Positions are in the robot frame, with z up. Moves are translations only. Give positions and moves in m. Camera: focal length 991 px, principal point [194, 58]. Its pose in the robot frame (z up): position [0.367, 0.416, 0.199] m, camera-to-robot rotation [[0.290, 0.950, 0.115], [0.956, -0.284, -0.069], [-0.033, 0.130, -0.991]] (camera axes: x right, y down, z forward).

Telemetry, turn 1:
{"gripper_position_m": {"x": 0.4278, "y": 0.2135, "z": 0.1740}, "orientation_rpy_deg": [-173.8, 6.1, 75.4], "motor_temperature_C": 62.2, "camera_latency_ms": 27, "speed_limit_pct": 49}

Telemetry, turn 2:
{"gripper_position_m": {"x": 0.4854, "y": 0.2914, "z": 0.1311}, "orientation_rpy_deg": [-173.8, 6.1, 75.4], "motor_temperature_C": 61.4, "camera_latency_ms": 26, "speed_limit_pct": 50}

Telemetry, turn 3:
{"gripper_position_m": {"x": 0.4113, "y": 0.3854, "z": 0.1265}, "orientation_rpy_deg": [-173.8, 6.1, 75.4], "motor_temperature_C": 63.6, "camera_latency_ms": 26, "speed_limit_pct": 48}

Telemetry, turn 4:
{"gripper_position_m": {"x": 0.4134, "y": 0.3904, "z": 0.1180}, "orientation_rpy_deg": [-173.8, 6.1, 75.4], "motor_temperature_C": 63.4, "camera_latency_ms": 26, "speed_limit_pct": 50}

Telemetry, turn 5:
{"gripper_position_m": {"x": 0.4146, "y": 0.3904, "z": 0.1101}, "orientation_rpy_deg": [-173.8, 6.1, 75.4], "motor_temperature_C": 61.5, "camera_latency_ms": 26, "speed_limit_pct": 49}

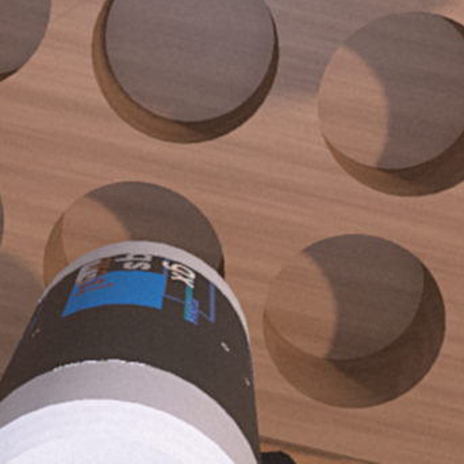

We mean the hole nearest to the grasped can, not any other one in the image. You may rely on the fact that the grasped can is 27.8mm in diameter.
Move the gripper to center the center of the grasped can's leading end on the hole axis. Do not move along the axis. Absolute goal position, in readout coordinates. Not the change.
{"x": 0.4151, "y": 0.3863, "z": 0.1101}
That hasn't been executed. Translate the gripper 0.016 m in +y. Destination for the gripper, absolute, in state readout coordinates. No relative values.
{"x": 0.4146, "y": 0.4064, "z": 0.1101}
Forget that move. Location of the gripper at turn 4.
{"x": 0.4134, "y": 0.3904, "z": 0.1180}
